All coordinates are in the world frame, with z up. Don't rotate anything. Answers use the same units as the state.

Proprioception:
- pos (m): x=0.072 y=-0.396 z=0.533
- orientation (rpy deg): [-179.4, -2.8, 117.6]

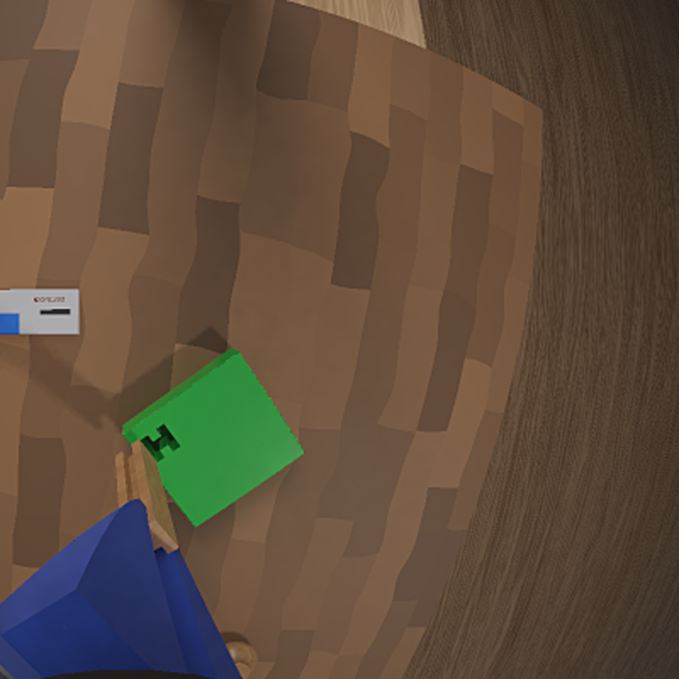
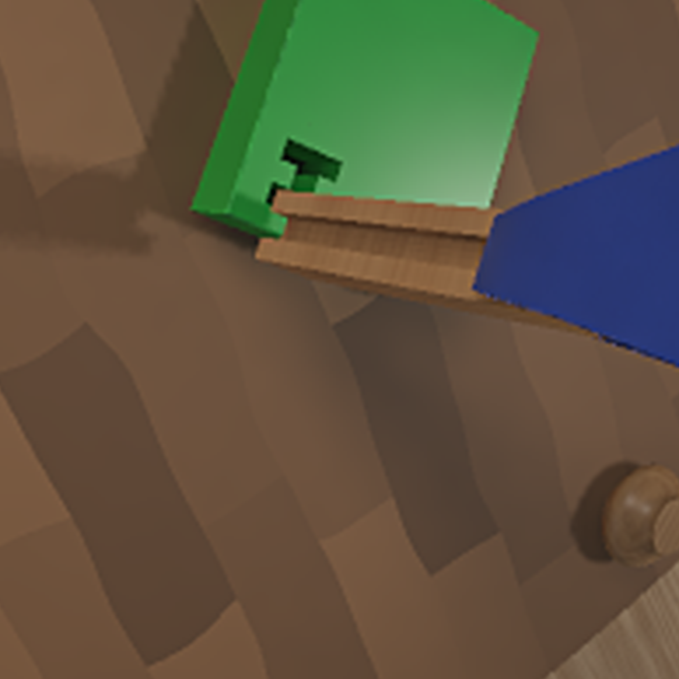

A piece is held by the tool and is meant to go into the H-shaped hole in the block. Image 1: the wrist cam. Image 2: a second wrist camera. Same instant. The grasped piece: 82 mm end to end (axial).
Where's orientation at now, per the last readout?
[-179.4, -2.8, 117.6]
